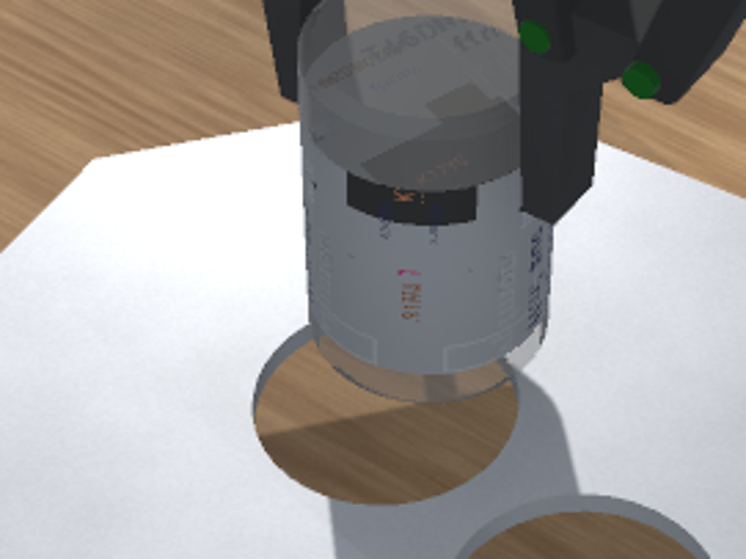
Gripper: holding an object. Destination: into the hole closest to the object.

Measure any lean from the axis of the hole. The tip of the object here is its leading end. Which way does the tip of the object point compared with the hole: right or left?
Left

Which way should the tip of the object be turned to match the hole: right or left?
Right

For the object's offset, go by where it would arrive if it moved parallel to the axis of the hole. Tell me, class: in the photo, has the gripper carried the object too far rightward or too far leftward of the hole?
It has carried it too far rightward.

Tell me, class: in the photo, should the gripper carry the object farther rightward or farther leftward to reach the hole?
It should carry it farther leftward.

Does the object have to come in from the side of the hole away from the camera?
Yes
